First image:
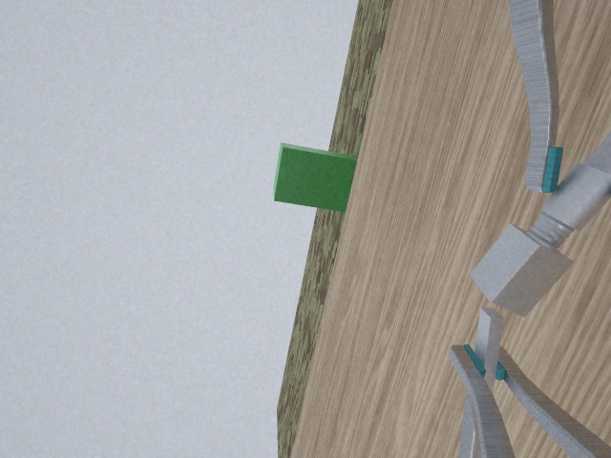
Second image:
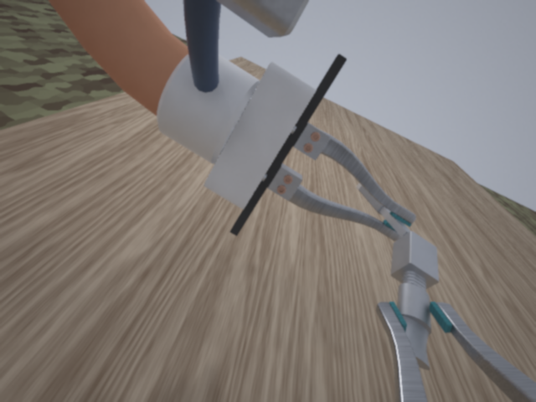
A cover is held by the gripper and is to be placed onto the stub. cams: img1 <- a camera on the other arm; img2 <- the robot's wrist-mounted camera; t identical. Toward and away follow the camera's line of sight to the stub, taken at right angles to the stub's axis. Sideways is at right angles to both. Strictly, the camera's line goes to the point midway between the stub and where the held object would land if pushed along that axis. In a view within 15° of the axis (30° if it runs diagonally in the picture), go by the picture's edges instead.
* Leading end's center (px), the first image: [495, 295]
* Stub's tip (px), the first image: [491, 312]
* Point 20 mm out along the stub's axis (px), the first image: [498, 262]
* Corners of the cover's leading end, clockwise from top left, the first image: [468, 274], [500, 289], [525, 318], [489, 302]
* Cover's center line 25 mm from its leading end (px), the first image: [540, 241]
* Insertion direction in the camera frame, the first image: [0.00, 0.97, 0.23]
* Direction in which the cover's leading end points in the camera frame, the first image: [-0.43, 0.82, 0.36]
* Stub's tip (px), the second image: [409, 237]
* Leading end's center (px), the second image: [414, 245]
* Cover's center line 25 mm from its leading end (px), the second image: [414, 278]
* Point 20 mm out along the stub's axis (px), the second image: [425, 254]
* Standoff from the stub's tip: 6 mm
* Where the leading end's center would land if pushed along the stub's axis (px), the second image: [409, 240]
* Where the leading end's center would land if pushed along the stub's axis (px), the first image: [493, 310]
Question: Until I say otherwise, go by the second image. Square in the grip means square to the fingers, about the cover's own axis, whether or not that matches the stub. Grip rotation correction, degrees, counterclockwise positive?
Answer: +25.9°
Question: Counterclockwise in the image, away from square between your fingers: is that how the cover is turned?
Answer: No
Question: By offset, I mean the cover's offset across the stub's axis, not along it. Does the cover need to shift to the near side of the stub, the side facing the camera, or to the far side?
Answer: near
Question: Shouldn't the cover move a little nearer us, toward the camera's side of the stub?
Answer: Yes
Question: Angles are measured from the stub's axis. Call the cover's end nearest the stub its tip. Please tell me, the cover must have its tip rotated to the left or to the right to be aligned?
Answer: To the left.
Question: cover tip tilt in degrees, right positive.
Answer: 27.4
